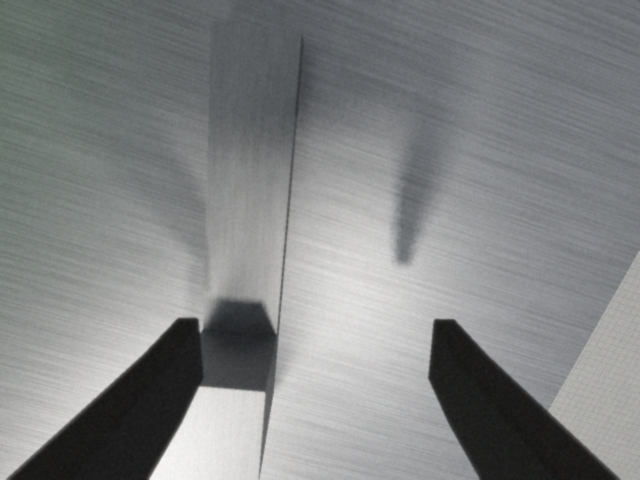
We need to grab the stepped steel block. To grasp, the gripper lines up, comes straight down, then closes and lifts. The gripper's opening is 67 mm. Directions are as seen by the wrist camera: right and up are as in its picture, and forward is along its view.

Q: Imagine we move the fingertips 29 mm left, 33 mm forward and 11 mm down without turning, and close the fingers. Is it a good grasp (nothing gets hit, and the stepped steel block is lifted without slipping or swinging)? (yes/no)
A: yes

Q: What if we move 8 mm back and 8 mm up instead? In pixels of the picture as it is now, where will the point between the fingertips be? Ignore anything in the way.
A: [315, 327]

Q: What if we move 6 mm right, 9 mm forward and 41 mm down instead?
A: [335, 471]
